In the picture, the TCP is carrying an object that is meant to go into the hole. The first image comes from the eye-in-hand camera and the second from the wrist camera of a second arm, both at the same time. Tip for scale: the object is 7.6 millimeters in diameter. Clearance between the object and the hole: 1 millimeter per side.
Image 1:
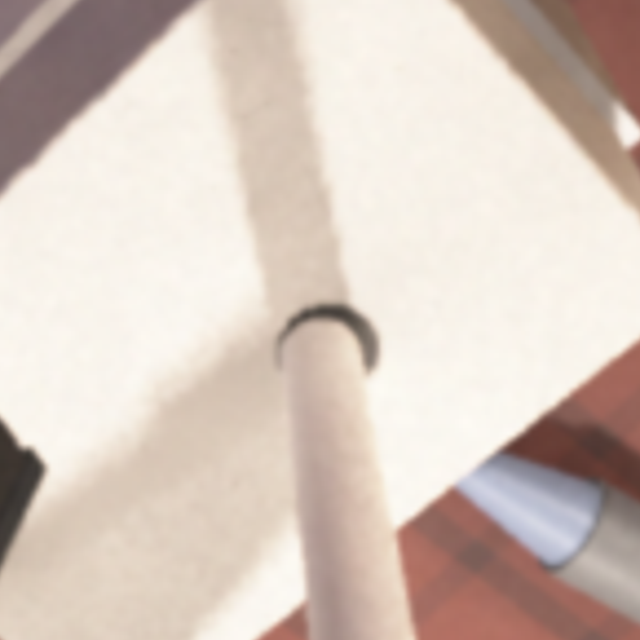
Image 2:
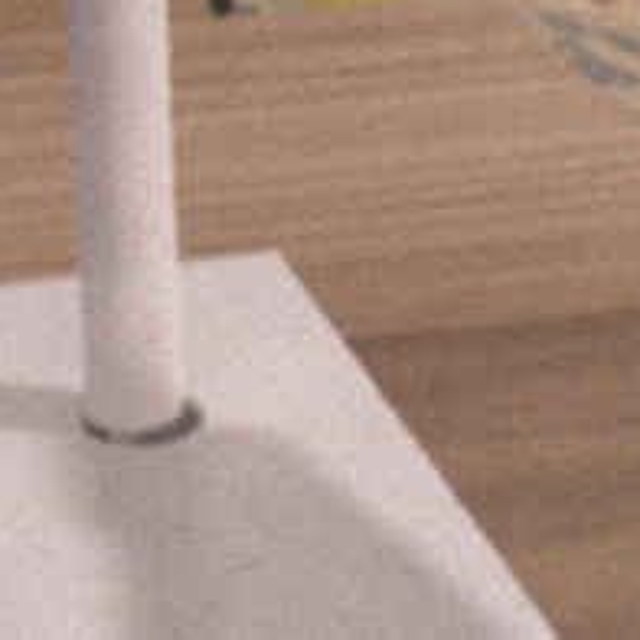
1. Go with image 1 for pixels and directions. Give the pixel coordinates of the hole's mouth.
(328, 351)

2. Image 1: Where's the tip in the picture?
(319, 356)

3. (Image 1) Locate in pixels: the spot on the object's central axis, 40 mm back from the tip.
(354, 591)

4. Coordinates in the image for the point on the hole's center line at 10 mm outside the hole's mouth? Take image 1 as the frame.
(336, 401)

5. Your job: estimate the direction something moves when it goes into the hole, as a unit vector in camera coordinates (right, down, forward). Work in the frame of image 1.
[-0.01, -0.56, 0.83]

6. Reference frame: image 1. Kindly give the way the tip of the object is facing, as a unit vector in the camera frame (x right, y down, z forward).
[-0.01, -0.56, 0.83]

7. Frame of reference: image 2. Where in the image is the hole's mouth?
(140, 416)

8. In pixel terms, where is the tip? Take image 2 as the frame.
(133, 408)

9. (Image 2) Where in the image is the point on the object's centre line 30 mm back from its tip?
(117, 42)

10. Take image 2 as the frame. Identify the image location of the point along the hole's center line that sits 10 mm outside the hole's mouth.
(135, 297)

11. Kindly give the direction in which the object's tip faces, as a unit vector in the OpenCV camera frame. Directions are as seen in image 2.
[0.04, 0.98, 0.21]

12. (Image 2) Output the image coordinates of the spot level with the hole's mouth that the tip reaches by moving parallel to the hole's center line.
(134, 420)

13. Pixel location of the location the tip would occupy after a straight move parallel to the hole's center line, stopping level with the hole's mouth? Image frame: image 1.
(319, 351)
